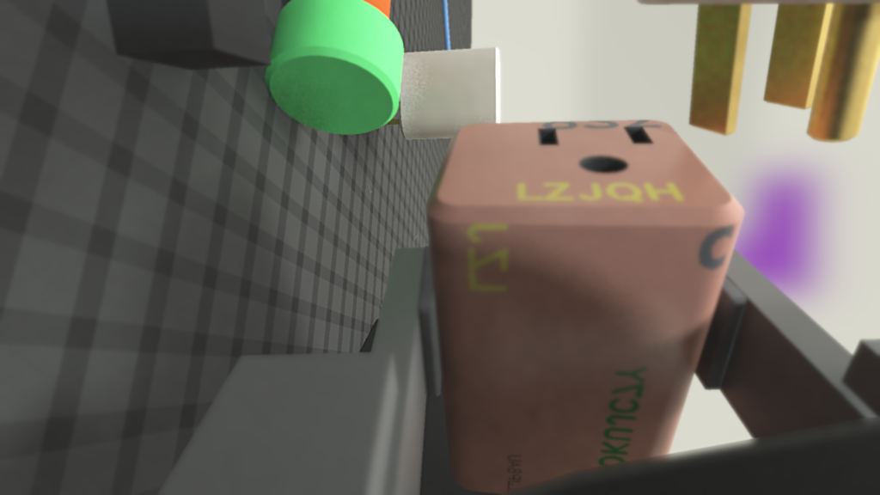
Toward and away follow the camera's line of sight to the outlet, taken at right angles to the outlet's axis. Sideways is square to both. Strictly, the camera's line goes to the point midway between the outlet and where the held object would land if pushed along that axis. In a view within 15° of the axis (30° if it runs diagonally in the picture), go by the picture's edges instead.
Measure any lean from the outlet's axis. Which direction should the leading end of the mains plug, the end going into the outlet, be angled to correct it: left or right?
left
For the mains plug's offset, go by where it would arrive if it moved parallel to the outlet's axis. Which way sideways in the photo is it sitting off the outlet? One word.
right
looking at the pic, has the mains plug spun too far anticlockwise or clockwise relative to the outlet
anticlockwise
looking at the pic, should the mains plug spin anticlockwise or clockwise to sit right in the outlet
clockwise
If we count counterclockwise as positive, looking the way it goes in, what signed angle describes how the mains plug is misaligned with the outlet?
26°
